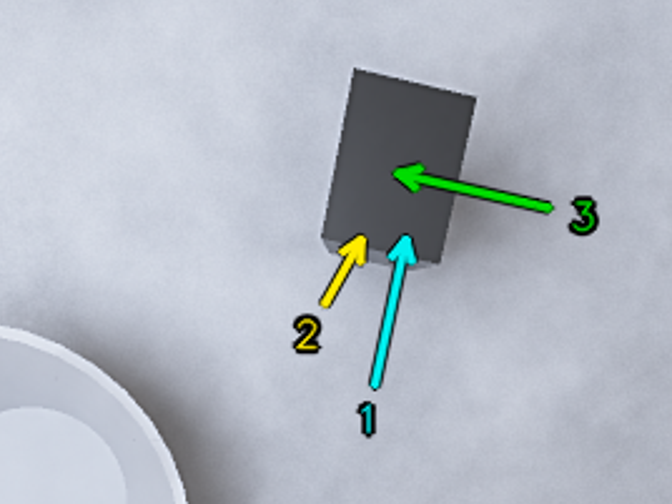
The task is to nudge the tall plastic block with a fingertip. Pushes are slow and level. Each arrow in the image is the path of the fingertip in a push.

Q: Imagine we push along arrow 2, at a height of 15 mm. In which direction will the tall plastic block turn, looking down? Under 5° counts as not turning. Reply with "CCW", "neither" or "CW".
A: neither
